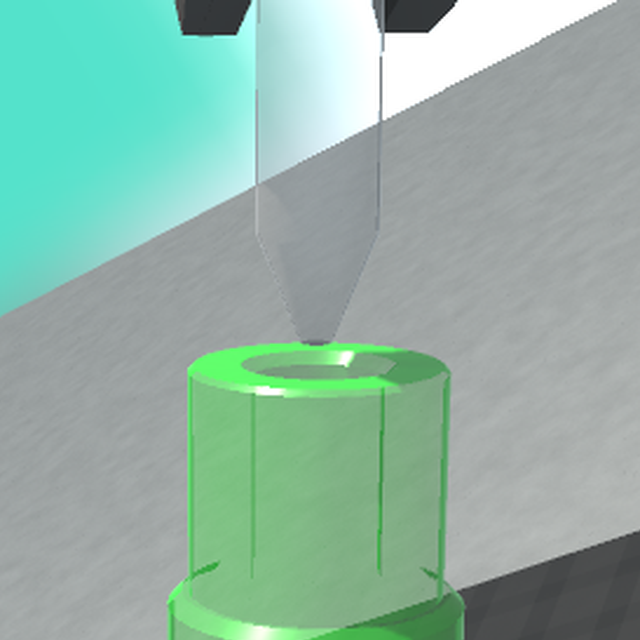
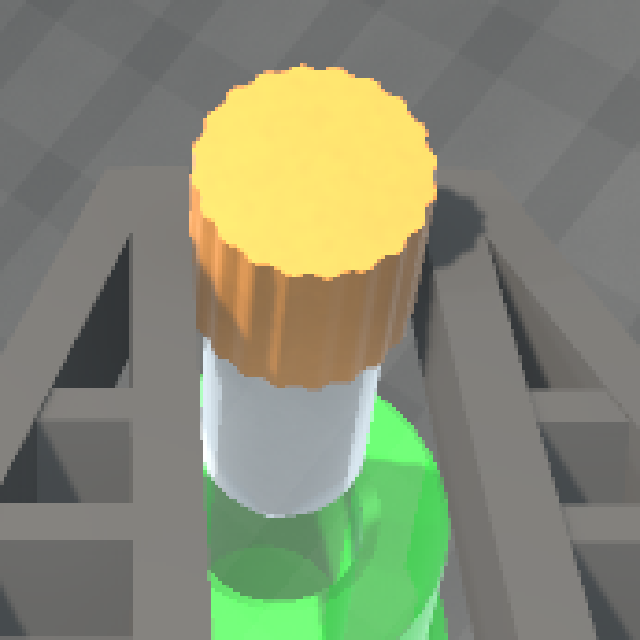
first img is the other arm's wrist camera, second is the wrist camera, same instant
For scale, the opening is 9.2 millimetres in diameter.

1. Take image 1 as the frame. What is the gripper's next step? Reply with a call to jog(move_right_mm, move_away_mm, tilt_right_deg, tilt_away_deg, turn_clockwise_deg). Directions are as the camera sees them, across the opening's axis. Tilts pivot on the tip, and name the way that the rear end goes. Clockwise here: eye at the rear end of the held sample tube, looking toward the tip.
jog(0.2, -0.1, 0, 0, 0)
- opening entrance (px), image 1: [318, 364]
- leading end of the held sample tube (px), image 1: [315, 342]
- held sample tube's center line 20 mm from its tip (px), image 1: [319, 43]
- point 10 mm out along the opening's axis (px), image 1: [320, 218]
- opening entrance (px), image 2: [277, 513]
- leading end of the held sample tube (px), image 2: [275, 499]
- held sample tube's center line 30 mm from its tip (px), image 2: [308, 223]
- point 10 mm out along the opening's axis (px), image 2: [287, 433]
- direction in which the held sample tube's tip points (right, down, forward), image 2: [-0.02, 0.53, 0.85]
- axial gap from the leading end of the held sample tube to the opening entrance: 1.5 mm
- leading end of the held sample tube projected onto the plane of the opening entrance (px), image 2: [274, 511]
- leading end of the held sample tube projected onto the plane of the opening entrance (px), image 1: [315, 364]
